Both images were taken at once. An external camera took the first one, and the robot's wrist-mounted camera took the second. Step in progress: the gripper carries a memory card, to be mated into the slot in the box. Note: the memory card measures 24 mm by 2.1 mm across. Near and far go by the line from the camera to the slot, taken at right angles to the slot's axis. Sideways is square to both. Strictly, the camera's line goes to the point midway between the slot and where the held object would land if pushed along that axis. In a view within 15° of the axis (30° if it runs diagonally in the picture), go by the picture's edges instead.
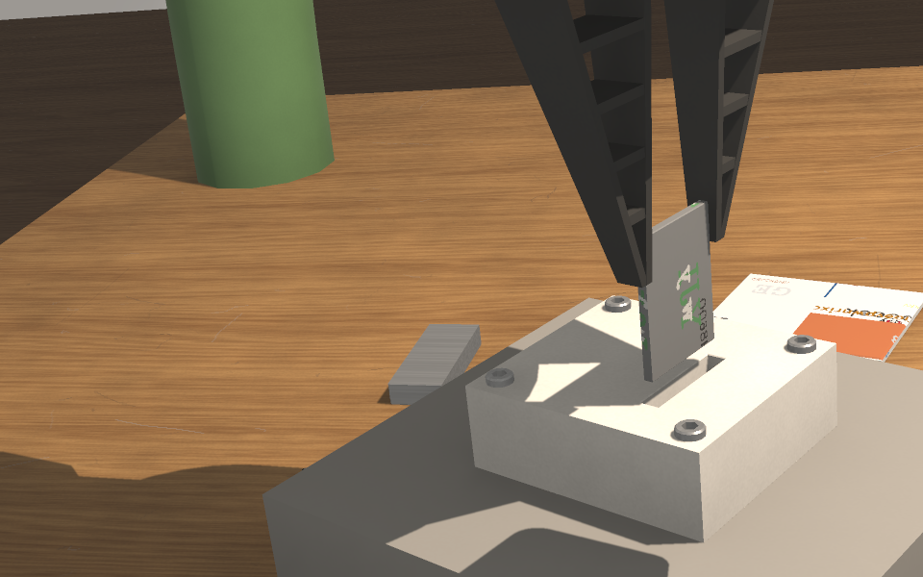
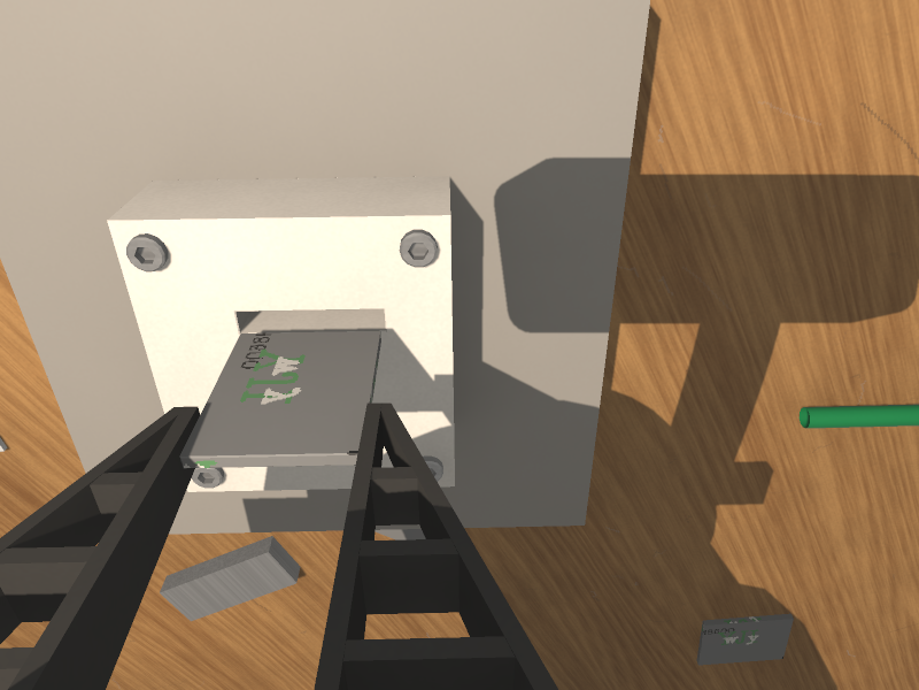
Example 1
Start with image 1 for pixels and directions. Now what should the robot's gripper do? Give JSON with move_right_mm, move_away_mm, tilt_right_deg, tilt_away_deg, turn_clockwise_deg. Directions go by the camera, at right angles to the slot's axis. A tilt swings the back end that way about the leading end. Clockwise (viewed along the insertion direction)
{"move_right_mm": 0.5, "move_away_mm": 0.7, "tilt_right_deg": 0, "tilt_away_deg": 0, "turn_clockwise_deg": 0}
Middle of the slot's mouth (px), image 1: [683, 379]
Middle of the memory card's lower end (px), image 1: [680, 359]
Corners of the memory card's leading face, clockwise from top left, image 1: [644, 380], [706, 337], [714, 339], [652, 382]
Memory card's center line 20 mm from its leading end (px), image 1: [675, 272]
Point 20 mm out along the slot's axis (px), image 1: [679, 294]
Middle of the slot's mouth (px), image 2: [311, 321]
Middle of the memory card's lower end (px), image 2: [311, 336]
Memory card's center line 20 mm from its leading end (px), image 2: [289, 406]
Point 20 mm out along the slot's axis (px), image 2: [289, 386]
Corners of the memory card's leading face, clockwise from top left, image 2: [240, 332], [380, 330], [381, 340], [243, 343]
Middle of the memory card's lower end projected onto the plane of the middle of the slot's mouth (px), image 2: [316, 322]
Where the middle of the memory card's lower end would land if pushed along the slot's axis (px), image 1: [681, 381]

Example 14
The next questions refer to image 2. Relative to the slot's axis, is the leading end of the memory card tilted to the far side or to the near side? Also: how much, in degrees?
Near side, 0.2 degrees

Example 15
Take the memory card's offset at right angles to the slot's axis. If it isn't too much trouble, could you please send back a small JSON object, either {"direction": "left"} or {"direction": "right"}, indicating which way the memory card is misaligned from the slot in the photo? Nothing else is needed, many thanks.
{"direction": "right"}

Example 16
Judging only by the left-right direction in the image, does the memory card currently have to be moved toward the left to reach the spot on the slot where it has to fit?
Yes
